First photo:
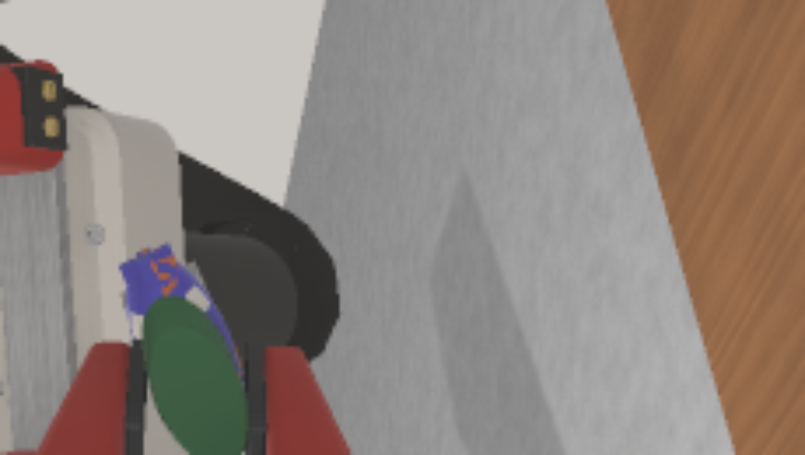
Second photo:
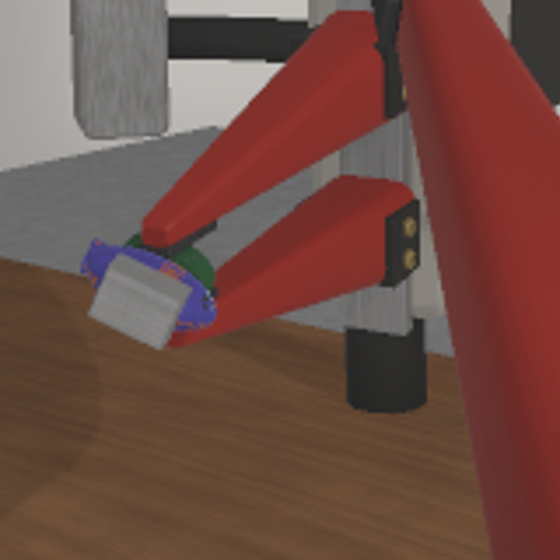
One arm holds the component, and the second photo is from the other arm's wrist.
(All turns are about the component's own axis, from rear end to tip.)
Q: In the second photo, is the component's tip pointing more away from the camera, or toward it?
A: toward
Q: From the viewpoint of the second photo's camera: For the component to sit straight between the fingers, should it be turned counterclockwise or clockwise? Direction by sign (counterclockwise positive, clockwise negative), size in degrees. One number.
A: 25
